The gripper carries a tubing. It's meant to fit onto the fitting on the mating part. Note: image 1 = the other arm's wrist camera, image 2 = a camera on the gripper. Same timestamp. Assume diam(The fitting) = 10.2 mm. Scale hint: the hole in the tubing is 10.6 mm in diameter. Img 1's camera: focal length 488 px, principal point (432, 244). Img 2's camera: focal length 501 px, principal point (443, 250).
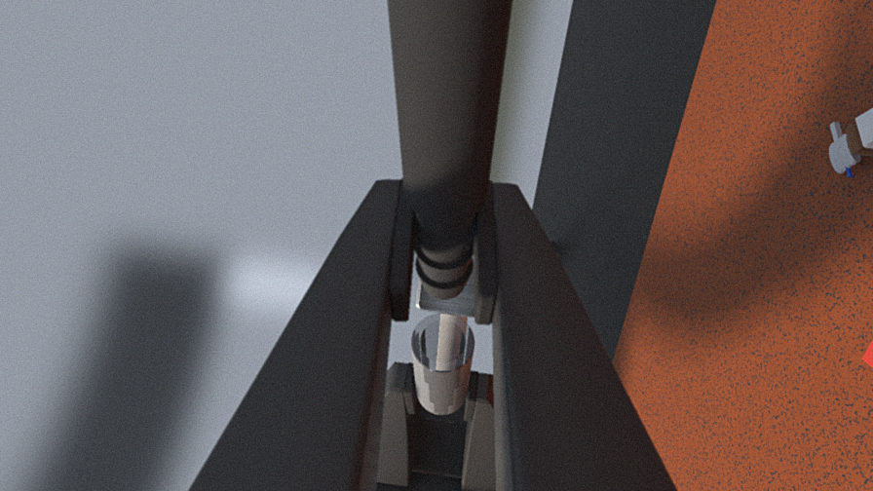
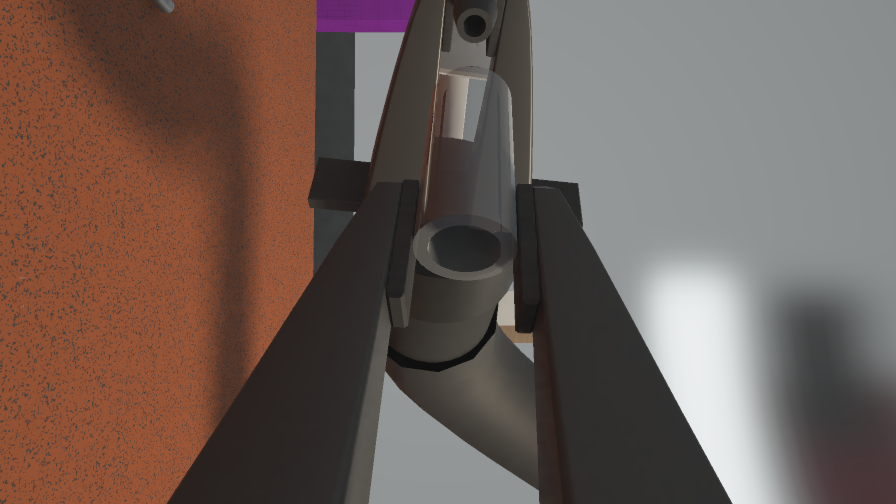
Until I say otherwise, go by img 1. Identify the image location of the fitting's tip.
(444, 280)

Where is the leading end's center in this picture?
(442, 340)

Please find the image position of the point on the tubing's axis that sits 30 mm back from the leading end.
(442, 382)

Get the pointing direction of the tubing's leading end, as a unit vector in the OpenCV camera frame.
[-0.01, -0.56, -0.83]

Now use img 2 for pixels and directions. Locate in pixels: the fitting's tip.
(474, 26)

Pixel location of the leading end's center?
(471, 101)

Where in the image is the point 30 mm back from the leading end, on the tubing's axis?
(466, 221)

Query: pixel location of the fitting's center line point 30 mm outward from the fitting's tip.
(471, 107)

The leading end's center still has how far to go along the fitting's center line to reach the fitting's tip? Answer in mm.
28.1 mm

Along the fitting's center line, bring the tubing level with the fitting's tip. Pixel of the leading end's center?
(474, 26)

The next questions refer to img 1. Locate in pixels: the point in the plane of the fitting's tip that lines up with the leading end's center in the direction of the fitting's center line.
(444, 280)
